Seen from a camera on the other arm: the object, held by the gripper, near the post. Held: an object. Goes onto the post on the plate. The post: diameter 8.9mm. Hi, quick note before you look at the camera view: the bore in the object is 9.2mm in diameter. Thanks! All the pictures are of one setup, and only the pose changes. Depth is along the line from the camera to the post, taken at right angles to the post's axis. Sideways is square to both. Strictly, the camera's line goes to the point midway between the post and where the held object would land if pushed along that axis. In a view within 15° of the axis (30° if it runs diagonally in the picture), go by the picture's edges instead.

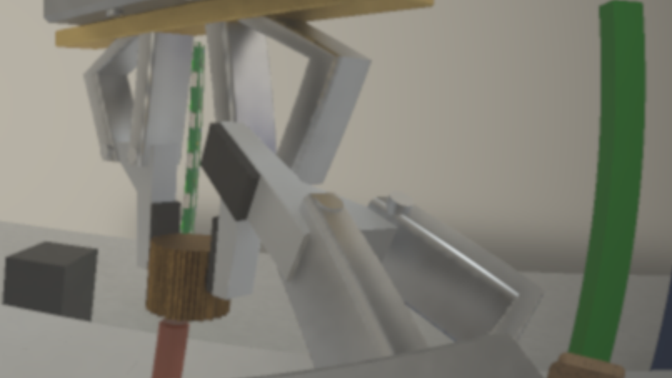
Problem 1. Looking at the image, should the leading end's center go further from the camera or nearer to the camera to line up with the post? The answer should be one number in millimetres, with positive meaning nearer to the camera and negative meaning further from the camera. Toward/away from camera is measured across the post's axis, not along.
-4
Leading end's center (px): [187, 308]
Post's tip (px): [174, 320]
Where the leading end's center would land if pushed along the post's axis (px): [185, 326]

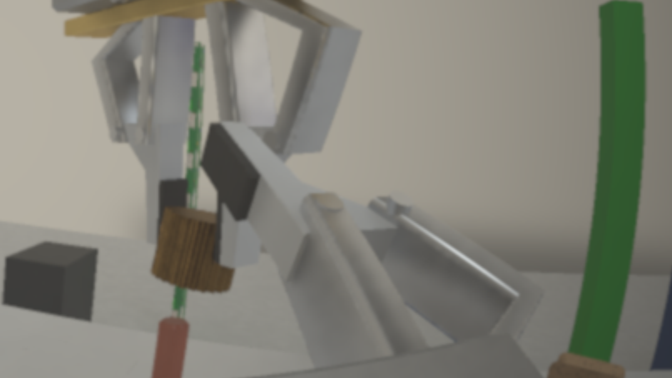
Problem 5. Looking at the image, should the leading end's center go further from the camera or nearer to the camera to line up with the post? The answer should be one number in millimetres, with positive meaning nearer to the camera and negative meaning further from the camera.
3
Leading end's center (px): [190, 280]
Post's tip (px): [174, 320]
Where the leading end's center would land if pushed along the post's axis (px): [185, 318]

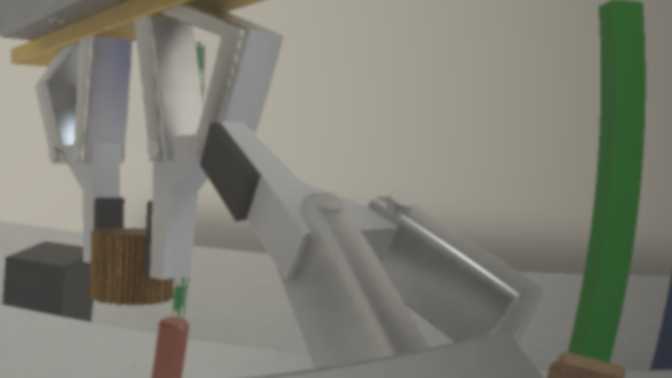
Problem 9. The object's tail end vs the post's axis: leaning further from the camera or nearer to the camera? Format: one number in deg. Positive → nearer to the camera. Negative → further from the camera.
-5
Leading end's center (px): [131, 297]
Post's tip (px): [174, 320]
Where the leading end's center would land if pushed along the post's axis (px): [128, 318]
